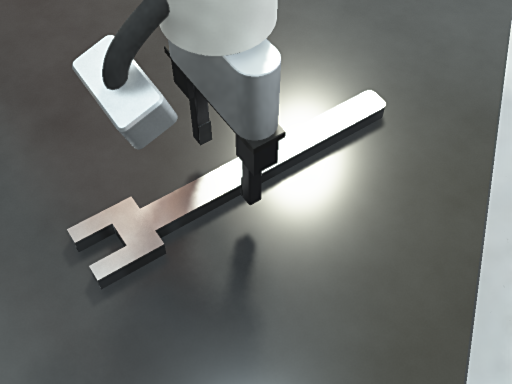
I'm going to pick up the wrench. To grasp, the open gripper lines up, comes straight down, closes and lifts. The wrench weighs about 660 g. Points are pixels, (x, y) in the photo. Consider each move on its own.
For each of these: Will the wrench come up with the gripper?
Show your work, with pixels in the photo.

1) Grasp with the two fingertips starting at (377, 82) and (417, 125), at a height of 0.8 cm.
Way in: clear.
Between the pads: nothing. They close 0.6 cm to the side of it.
Answer: No.

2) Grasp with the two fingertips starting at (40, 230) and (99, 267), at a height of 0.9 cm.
Way in: a finger hits the wrench at (111, 272).
Answer: No.

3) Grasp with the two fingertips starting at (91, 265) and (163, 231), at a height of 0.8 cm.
Way in: a finger hits the wrench at (160, 222).
Answer: No.

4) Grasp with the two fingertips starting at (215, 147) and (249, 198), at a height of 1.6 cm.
Way in: clear.
Between the pads: nothing. They close 0.3 cm short of it.
Answer: No.
